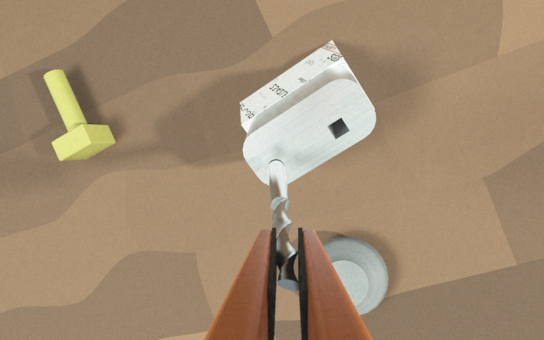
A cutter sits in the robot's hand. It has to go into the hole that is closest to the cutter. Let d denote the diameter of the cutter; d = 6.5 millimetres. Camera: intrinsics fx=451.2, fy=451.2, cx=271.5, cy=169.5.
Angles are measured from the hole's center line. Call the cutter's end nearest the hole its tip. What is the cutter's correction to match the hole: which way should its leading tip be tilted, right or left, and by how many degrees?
Right, 5.1 degrees
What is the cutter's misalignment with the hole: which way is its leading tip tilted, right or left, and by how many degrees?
Left, 5.1 degrees
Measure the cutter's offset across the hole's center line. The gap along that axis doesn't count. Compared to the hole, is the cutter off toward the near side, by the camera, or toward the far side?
Toward the near side, 3.5 mm.
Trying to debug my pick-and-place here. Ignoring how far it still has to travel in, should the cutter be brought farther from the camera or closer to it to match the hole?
Farther
